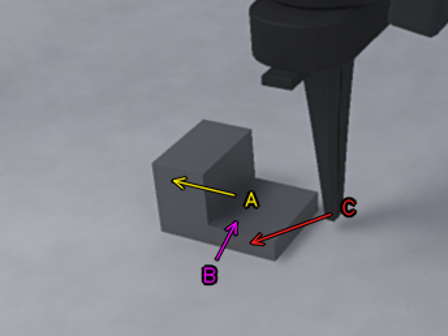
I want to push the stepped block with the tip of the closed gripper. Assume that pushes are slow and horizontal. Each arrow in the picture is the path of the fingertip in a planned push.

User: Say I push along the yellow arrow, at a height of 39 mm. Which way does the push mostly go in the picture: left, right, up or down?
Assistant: left

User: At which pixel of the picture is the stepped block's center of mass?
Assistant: (221, 189)

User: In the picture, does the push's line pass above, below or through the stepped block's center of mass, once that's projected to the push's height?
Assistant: Below it

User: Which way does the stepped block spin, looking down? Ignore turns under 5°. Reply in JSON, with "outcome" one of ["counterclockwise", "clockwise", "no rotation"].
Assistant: {"outcome": "clockwise"}
